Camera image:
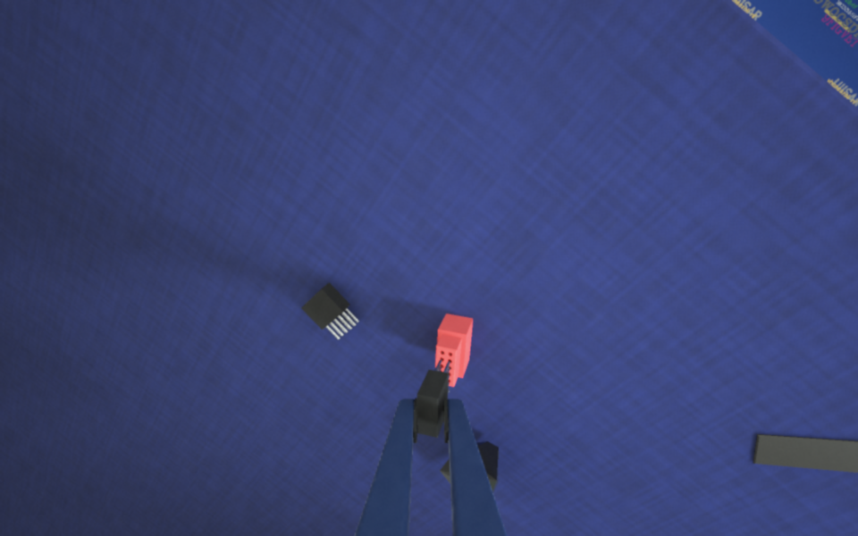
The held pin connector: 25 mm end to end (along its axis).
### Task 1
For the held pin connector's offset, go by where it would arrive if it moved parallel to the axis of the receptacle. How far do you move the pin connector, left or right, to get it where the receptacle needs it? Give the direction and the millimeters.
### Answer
1 mm left
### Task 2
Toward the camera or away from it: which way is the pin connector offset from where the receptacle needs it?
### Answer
Toward
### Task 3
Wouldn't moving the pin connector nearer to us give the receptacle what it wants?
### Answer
No
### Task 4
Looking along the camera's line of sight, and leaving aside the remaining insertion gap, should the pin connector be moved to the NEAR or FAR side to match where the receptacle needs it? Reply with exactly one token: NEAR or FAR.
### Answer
FAR
